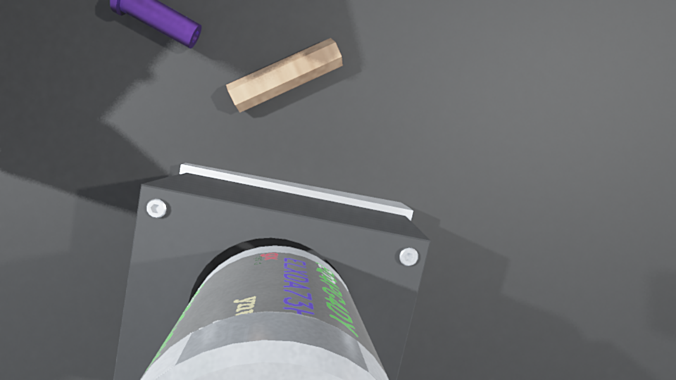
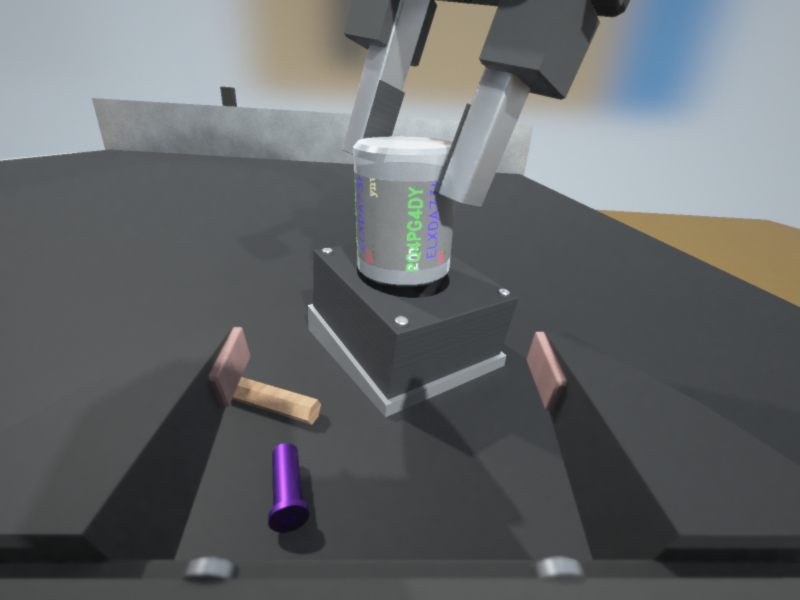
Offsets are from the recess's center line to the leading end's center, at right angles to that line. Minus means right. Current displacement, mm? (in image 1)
-1.5 mm

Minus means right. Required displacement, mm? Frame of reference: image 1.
1.5 mm

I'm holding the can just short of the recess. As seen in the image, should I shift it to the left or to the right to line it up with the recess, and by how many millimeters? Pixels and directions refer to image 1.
To the left, 1.5 mm

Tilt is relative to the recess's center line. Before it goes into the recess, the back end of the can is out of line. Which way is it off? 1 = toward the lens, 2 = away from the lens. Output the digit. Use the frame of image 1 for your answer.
1

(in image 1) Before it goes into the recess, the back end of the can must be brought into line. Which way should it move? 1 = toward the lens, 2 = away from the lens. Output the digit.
2

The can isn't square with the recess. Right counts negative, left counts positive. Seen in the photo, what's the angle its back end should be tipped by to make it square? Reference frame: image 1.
5°

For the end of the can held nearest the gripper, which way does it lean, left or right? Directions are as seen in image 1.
right

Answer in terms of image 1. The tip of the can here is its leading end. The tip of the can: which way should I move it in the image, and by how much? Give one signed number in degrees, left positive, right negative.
-5°
